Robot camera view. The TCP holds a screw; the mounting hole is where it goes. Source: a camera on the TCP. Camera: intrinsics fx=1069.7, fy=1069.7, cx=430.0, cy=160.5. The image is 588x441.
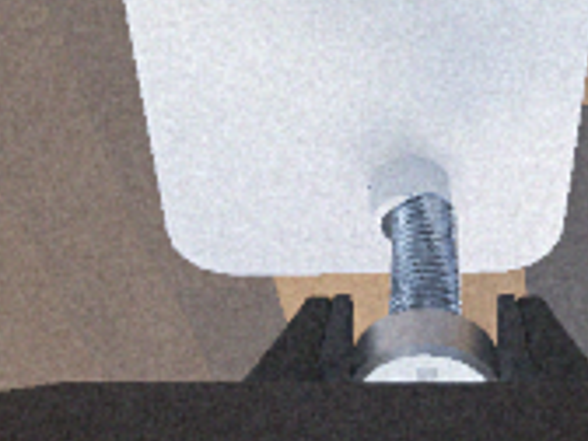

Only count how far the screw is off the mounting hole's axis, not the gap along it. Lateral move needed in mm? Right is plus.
-2.4 mm

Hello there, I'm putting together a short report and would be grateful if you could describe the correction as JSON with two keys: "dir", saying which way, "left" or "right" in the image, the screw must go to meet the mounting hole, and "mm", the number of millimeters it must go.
{"dir": "left", "mm": 2.4}

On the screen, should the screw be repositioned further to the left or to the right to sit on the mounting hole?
It should be repositioned further to the left.

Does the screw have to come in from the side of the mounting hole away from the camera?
No

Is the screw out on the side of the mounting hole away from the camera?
No

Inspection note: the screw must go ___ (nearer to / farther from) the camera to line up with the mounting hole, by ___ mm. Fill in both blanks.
Farther from, 14.0 mm

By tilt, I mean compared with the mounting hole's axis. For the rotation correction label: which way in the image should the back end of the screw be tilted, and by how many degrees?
Right, 2°

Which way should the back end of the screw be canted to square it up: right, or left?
It should be canted right.

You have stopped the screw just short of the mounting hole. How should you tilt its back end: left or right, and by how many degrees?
Right, 2°

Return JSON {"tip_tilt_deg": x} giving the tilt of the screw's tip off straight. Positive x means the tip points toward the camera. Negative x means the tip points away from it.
{"tip_tilt_deg": -5}
